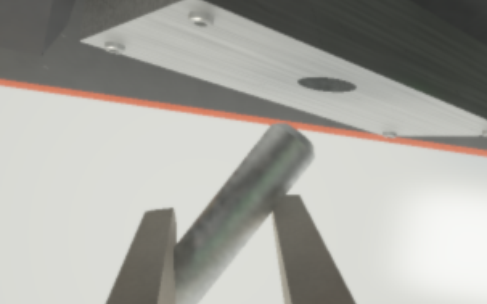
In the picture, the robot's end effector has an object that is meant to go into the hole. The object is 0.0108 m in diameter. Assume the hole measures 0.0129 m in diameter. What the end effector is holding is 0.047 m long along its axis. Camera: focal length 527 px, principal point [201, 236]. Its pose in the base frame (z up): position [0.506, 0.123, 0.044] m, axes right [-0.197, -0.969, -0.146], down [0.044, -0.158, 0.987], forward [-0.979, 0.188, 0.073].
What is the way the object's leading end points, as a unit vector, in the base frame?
[-0.07, -0.49, -0.87]
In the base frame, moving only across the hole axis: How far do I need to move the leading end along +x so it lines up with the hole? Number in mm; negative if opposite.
-14.9
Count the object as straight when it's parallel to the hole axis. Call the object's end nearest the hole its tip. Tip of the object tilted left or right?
Right
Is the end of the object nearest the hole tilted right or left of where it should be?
right
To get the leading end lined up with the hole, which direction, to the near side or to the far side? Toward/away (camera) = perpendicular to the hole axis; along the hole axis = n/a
Far side
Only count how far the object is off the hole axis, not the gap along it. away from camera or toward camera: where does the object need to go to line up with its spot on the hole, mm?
away from camera, 14.9 mm
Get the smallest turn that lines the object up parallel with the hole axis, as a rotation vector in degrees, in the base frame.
[30, -4, 0]
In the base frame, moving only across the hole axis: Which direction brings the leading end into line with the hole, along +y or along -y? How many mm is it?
3.8 mm -y
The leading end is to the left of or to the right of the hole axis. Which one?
Left
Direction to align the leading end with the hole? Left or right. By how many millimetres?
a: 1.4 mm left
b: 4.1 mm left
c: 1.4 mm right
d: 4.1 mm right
d
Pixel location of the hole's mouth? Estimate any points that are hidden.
[326, 84]
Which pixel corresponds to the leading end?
[298, 135]
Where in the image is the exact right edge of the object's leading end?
[313, 147]
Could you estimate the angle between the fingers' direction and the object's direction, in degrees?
64
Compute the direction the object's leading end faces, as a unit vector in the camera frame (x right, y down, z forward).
[0.62, -0.78, -0.08]
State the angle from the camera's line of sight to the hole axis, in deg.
77
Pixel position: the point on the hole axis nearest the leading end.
[316, 147]
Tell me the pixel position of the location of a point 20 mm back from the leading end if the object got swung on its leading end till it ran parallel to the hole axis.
[281, 236]
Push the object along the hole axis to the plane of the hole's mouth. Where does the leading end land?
[309, 64]
